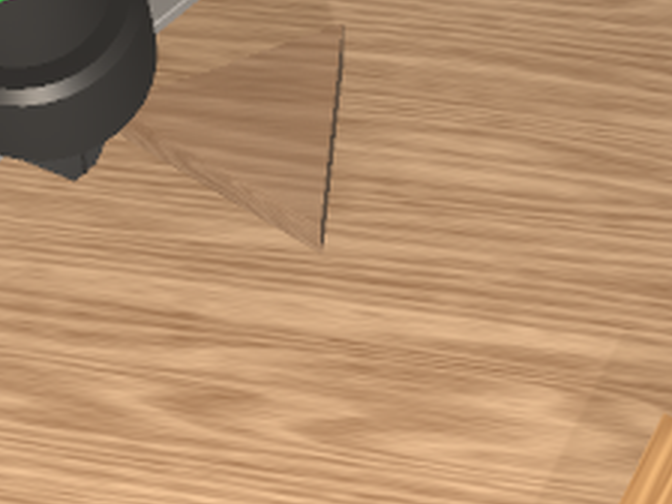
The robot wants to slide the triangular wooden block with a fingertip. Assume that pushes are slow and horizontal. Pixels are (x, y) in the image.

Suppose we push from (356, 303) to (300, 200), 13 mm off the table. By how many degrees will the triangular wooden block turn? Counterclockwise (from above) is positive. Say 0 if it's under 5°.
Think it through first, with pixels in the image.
In the image, it goes mostly up.
The center of mass is at (260, 132).
The push's line passes through the center of mass.
Pushing up, through the center of mass, slides it with almost no turn.
Answer: 0
